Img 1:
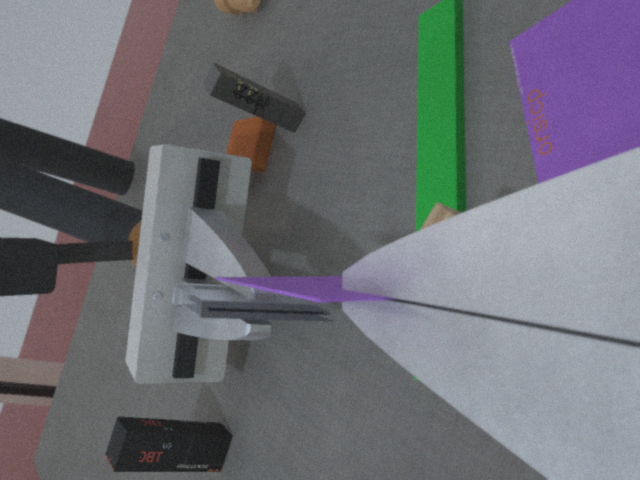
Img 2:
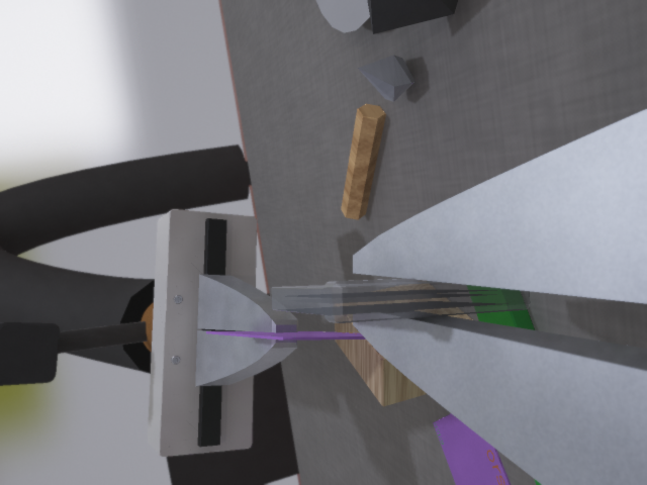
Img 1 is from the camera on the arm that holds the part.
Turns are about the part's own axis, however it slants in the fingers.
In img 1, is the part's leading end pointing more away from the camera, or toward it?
Away

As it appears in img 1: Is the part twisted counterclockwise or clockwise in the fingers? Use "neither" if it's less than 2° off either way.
neither
